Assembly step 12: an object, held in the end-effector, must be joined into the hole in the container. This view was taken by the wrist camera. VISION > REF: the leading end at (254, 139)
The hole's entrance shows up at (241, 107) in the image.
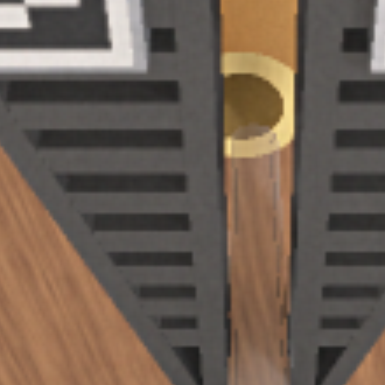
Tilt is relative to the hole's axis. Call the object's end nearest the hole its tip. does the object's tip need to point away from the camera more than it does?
yes

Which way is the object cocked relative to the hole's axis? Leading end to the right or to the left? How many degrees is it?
Left, 1°

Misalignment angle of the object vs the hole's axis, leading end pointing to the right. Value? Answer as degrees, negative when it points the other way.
-1

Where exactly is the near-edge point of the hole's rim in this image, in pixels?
(241, 73)

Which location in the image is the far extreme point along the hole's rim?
(241, 139)

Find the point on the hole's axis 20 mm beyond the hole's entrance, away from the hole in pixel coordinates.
(240, 212)

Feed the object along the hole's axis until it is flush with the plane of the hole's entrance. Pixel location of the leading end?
(254, 109)
